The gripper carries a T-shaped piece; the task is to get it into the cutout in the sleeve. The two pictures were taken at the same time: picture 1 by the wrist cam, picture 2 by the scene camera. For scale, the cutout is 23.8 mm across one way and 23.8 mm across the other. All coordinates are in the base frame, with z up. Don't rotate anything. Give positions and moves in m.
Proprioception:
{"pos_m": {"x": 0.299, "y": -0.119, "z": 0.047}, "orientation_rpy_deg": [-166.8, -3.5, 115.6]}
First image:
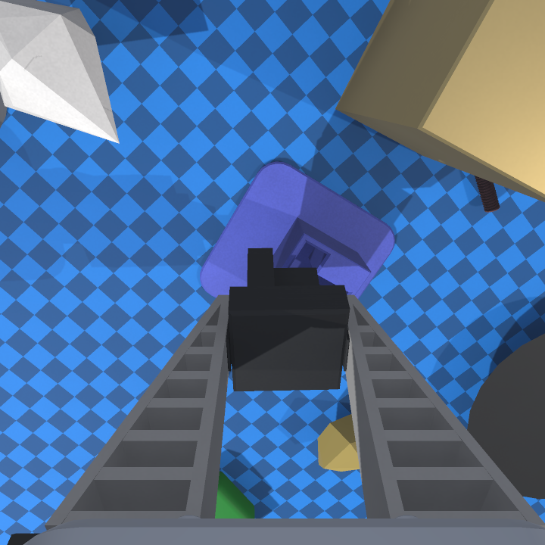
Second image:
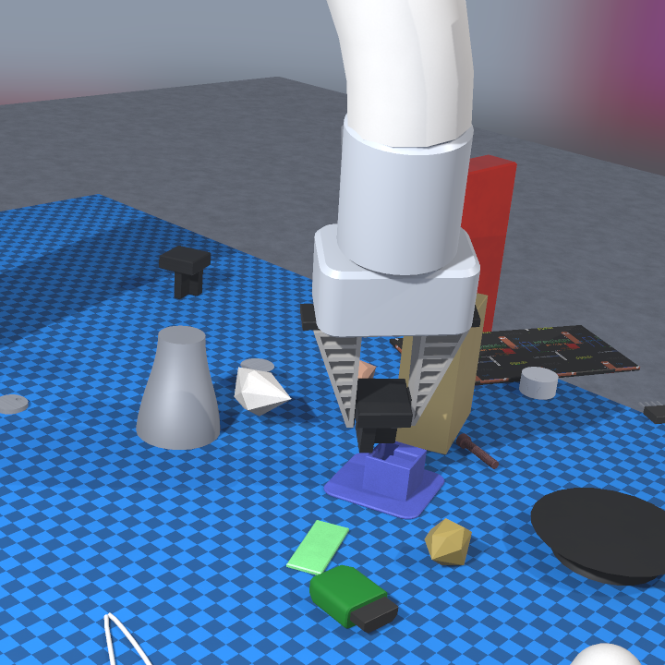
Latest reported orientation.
[-166.8, -3.5, 115.6]
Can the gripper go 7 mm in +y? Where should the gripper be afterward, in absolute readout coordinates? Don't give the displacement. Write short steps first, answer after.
Now at {"x": 0.299, "y": -0.119, "z": 0.047}
Move by {"x": 0.000, "y": 0.007, "z": 0.000}
x: 0.299 + 0.000 = 0.299
y: -0.119 + 0.007 = -0.112
z: 0.047 + 0.000 = 0.047
Answer: {"x": 0.299, "y": -0.112, "z": 0.047}
